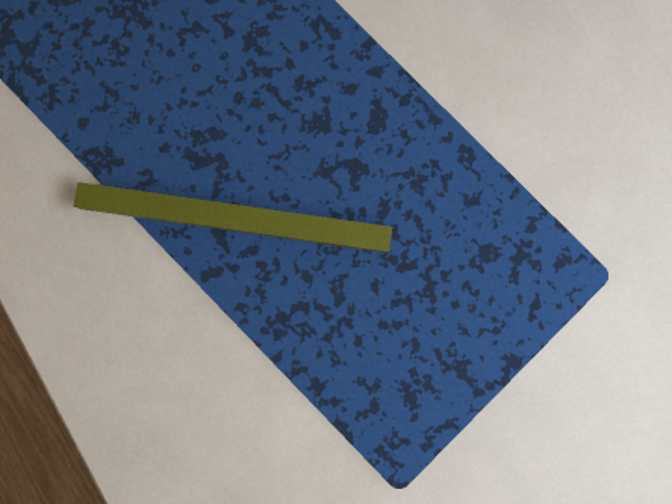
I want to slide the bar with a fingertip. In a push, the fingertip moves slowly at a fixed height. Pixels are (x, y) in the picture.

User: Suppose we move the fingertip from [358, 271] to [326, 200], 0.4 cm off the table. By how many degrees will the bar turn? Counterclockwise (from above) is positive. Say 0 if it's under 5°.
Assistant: 19
